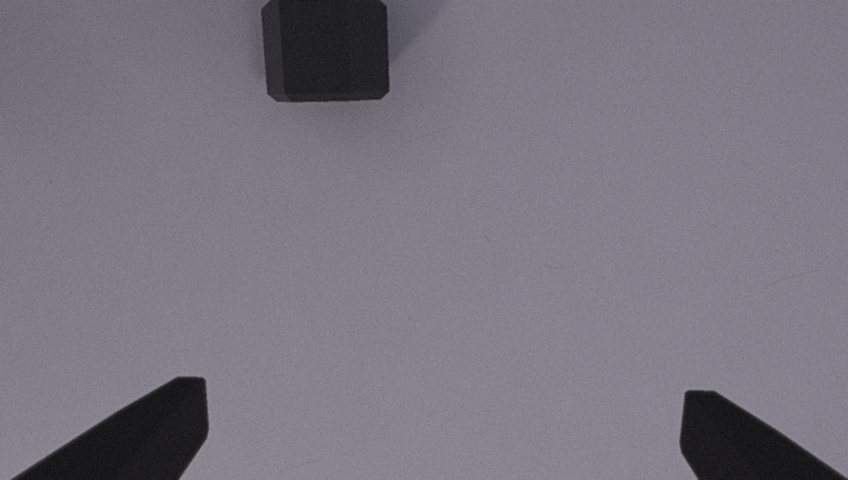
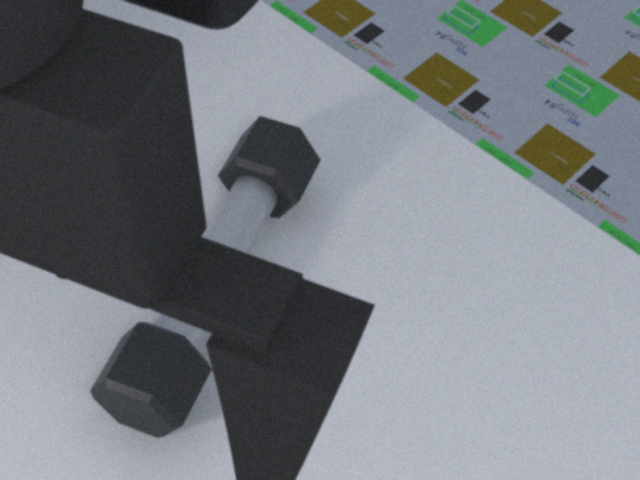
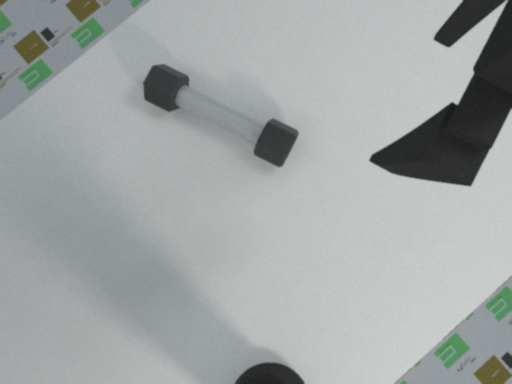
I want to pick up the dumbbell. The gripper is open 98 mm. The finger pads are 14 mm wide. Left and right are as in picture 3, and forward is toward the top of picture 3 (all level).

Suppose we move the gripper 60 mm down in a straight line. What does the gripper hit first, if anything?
Nothing
